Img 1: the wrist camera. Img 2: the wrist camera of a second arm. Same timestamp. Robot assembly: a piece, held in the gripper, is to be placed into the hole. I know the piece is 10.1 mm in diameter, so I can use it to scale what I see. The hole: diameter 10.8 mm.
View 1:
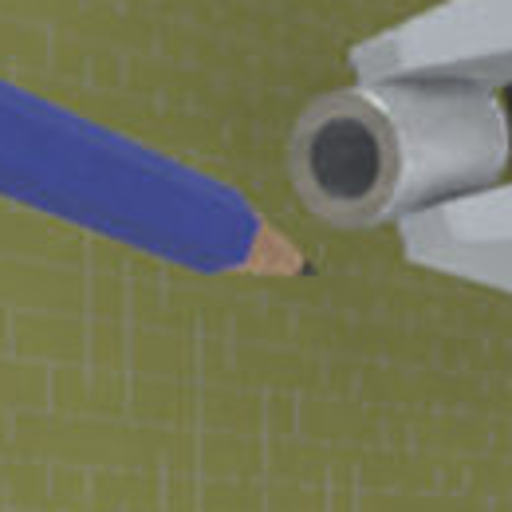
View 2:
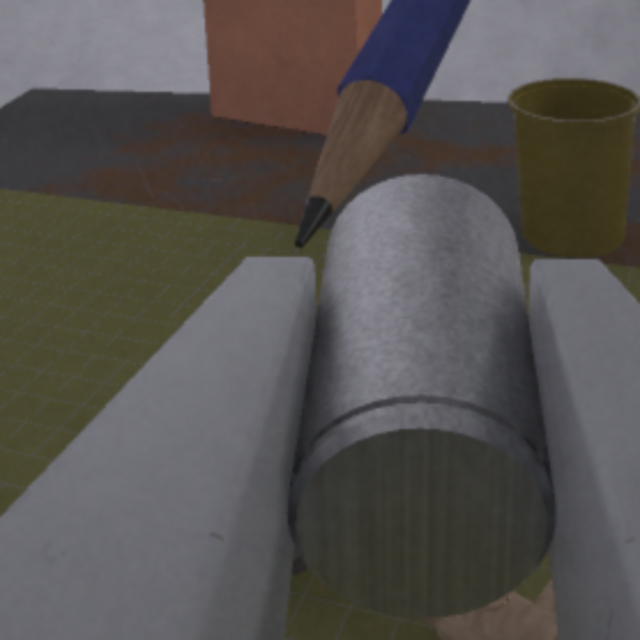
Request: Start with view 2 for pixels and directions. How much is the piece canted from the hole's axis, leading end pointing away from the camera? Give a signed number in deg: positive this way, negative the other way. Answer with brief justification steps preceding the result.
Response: Leading end at (298, 244)
30 mm back along its center line: (389, 78)
If it were straight, that would be at (326, 110)
The difference has a component of 44.3 px closer to the camera
At about 6.98 px/mm, that's 44.3 / 6.98 = 6.3 mm
Its rear end leans asin(6.3 / 30) = 12° that way, so its leading end points farther from the camera
Answer: 12

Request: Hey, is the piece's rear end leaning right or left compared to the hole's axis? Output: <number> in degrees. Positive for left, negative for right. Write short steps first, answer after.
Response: Leading end at (298, 244)
30 mm back along its center line: (389, 78)
If it were straight, that would be at (326, 110)
The difference has a component of 60.2 px right
At about 7.76 px/mm, that's 60.2 / 7.76 = 7.8 mm
Its rear end leans asin(7.8 / 30) = 15° that way, so its leading end points left
Answer: -15

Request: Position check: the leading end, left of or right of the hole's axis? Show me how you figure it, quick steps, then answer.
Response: Leading end at (298, 244), hole at (422, 255)
Gap along the axis ≈ 7.5 mm
Pushed straight in, it lands at (289, 291)
Its miss has a component of 128.7 px left
Scale that way ≈ 10.6 px/mm
Offset = 128.7 / 10.6 = 12.1 mm
Answer: left

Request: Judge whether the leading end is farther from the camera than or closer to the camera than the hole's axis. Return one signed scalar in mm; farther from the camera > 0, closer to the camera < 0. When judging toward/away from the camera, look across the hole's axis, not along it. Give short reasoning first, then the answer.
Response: View 2: leading end at (298, 244), hole at (422, 255)
View 1: leading end at (312, 271), hole at (344, 159)
Let g be the gap along the axis, d the offset away from view 2's camera, and s the offset to the right in view 2
s ≈ -12.1 mm
In view 2 it looks 1.0 mm out along the axis: 0.58 g - 0.81 d - 0.09 s = 1.0
In view 1 it looks 5.9 mm out along the axis: 0.54 g + 0.81 d + 0.22 s = 5.9
Solving: g = 7.6 mm, d = 5.5 mm
Answer: 5.5
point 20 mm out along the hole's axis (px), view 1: (255, 173)
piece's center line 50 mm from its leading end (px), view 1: (95, 178)
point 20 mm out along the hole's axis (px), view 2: (423, 149)
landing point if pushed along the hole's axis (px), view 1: (344, 263)

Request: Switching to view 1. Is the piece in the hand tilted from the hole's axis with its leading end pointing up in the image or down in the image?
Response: down

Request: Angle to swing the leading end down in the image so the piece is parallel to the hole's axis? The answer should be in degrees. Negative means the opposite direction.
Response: -17
